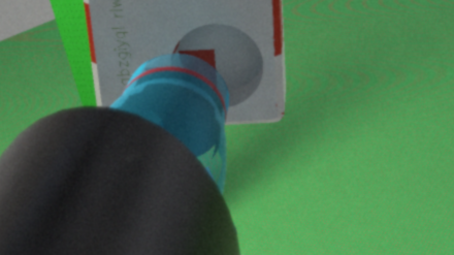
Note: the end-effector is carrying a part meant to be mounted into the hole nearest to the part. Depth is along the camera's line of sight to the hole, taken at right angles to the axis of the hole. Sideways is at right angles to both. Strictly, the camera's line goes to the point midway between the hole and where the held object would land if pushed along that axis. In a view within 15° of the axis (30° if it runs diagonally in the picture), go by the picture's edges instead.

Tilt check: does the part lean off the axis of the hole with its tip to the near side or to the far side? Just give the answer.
Near side

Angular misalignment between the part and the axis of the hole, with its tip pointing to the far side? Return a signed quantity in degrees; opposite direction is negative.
-5

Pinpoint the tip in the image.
[179, 96]

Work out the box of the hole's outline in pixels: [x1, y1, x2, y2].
[170, 24, 263, 108]

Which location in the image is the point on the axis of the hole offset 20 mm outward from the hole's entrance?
[205, 104]

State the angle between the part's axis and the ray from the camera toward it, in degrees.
32 degrees

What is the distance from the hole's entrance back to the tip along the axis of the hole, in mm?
16.3 mm

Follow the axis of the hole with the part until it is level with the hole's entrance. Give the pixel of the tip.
[192, 66]

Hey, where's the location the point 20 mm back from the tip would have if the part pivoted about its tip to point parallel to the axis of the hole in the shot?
[159, 143]

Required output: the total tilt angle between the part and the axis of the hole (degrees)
5 degrees
